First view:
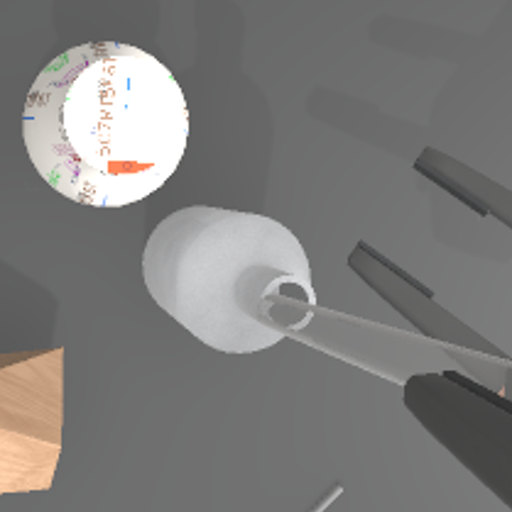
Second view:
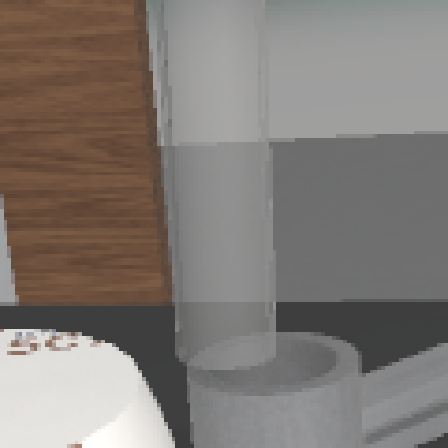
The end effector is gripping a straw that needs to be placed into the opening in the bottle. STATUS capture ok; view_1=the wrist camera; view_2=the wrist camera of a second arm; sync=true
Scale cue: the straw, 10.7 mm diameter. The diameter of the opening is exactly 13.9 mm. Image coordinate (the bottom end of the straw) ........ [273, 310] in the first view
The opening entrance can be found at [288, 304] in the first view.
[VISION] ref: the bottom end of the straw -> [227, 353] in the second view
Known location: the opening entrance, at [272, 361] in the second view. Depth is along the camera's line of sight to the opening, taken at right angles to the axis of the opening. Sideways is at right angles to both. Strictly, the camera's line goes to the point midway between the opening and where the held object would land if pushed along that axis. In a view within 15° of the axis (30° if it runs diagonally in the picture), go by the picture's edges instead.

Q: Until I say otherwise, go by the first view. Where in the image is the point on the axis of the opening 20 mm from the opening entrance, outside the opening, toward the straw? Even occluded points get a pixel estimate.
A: [310, 314]
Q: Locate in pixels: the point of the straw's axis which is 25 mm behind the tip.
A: [298, 320]
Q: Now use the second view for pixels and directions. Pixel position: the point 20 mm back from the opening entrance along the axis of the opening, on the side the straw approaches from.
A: [260, 174]
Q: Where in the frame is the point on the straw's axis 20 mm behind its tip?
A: [217, 167]
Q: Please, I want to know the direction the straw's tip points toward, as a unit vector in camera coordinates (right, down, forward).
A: [0.07, 0.92, 0.38]
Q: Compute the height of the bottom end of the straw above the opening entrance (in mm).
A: 0.4 mm
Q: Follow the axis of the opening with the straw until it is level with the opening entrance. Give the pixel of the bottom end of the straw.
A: [227, 357]
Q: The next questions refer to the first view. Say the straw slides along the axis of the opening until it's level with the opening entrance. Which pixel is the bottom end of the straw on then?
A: [272, 310]
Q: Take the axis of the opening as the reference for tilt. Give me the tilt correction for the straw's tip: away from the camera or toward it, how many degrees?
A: Toward the camera, 2°
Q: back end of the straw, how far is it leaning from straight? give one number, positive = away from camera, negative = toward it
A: -2°
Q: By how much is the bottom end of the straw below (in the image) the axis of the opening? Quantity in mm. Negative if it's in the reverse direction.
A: 3.8
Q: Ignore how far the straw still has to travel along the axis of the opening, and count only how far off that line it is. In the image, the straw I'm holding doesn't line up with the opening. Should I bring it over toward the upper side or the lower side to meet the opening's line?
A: upper
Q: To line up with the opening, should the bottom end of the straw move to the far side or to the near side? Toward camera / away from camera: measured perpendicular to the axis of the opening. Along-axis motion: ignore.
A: far side
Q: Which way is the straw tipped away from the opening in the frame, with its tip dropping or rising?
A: dropping
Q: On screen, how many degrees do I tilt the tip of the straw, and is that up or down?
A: 2°, up
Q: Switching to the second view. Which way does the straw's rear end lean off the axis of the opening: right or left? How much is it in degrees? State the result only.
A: right, 1°
